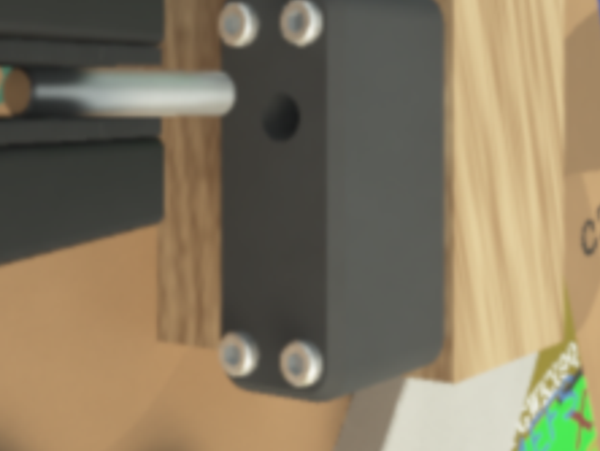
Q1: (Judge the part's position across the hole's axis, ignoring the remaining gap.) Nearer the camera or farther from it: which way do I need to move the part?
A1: Nearer the camera.

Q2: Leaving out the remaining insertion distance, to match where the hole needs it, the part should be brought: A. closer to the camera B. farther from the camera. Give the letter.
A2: A

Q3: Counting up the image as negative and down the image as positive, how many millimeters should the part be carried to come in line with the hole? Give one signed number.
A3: +3 mm

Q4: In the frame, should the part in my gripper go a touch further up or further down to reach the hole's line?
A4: down

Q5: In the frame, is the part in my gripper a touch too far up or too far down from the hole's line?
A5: up
